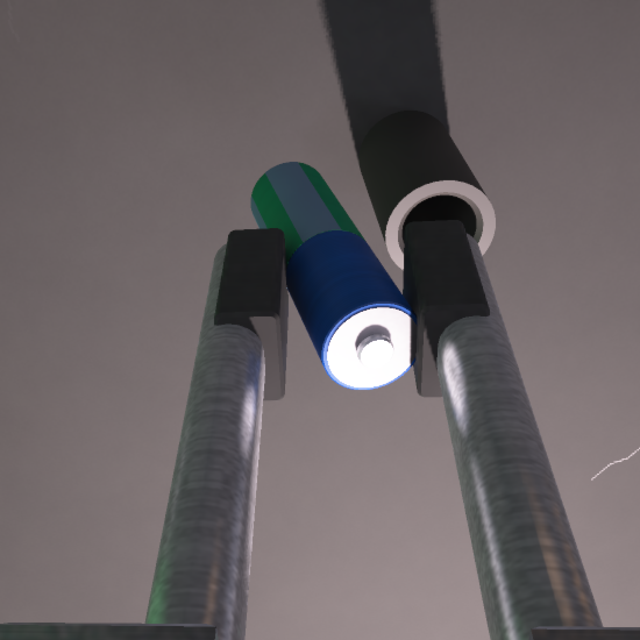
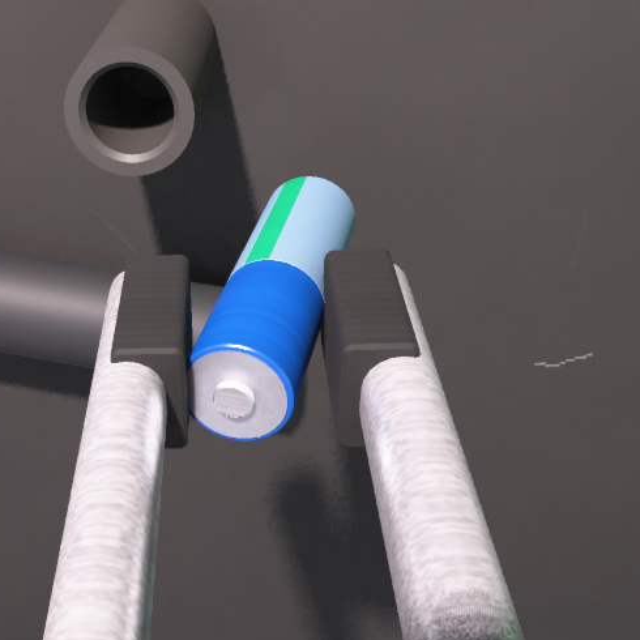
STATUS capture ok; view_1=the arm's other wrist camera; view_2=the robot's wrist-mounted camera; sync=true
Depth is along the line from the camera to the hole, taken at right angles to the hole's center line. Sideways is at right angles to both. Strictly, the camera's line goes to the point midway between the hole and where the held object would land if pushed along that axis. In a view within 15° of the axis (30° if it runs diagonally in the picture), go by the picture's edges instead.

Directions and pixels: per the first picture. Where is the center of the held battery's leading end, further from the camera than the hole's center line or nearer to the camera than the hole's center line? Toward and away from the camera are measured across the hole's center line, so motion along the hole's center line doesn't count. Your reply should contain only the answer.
nearer
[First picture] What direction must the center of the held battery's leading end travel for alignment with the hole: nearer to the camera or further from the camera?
further
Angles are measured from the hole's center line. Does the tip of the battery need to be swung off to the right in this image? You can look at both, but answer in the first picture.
Yes.
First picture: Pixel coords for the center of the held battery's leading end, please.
(288, 198)
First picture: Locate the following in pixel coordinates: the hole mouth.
(440, 231)
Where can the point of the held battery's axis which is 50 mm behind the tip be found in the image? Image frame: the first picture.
(373, 348)
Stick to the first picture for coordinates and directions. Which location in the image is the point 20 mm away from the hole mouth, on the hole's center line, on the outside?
(464, 282)
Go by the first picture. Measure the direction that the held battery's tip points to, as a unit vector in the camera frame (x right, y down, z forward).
[-0.18, -0.55, 0.82]
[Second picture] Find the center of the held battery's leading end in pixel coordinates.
(310, 217)
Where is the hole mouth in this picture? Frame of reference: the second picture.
(128, 113)
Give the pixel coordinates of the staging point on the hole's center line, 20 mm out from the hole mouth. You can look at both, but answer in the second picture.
(105, 160)
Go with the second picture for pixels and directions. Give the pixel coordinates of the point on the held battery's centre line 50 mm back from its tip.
(234, 396)
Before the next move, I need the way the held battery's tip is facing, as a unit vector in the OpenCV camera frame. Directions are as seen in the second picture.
[0.32, -0.57, 0.76]
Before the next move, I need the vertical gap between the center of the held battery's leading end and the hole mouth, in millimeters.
8.8 mm
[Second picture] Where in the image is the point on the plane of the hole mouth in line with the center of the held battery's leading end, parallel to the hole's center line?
(311, 194)
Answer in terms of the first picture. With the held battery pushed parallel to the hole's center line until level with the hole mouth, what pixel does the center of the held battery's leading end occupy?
(285, 178)
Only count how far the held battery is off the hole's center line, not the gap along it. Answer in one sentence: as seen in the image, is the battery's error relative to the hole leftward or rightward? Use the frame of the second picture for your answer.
Its error is rightward.
